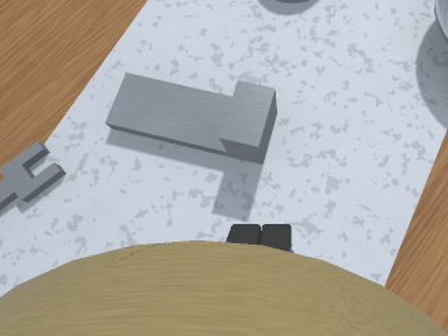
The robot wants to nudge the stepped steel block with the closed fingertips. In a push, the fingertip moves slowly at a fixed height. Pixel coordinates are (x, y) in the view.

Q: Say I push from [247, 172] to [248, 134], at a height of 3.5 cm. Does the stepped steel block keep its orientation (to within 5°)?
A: No
